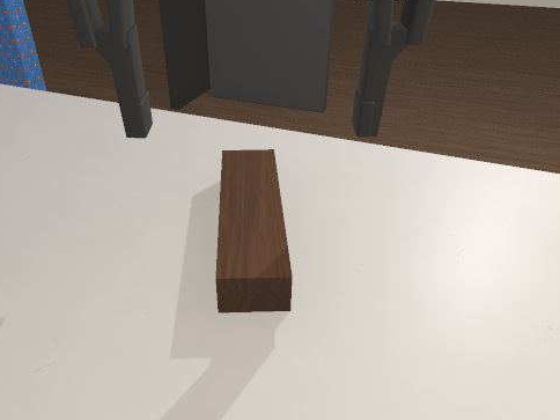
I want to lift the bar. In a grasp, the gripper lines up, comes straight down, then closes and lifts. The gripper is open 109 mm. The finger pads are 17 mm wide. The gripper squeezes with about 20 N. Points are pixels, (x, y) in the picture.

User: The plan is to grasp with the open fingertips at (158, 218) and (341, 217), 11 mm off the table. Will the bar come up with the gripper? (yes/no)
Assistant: yes
